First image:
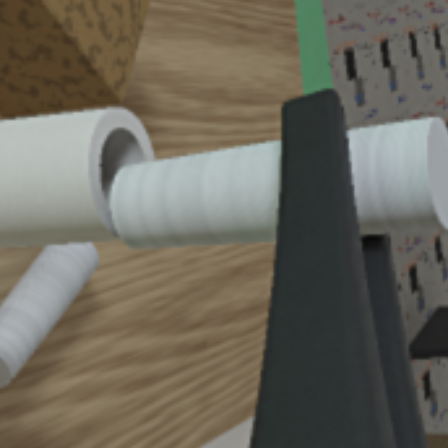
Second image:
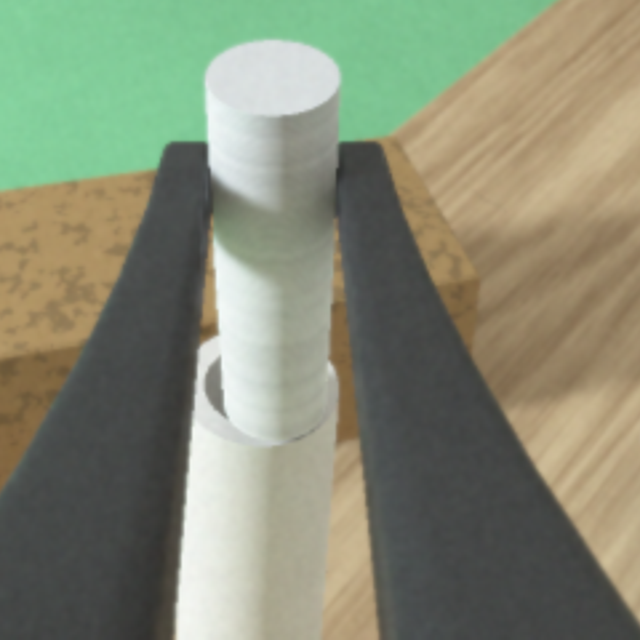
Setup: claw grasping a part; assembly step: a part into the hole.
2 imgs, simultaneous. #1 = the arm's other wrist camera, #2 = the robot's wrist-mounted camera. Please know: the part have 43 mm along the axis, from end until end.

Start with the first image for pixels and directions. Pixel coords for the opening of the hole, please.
[124, 173]
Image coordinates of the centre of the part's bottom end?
[134, 207]
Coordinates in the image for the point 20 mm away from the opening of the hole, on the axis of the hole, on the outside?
[256, 162]
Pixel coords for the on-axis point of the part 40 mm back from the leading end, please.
[418, 175]
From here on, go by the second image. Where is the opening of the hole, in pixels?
[259, 384]
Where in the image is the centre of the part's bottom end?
[275, 401]
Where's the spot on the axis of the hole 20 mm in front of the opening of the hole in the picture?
[265, 247]
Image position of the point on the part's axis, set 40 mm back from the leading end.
[273, 102]
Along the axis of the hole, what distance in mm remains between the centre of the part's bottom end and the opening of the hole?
3 mm
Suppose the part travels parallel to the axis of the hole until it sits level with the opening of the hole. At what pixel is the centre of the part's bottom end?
[274, 419]
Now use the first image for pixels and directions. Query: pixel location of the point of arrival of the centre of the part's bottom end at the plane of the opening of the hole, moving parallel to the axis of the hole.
[116, 208]
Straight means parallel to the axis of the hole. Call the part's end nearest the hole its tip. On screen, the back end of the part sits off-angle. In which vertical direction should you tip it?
Down
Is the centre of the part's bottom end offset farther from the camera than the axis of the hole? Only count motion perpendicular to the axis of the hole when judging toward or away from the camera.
no
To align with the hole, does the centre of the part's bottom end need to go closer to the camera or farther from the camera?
farther
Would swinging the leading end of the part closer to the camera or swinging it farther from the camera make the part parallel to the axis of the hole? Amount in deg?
closer, 2 degrees
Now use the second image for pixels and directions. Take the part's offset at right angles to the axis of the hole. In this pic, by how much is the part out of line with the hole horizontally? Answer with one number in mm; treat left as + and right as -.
-2 mm
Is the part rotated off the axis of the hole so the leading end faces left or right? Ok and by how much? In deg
right, 2 degrees
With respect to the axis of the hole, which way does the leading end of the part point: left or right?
right
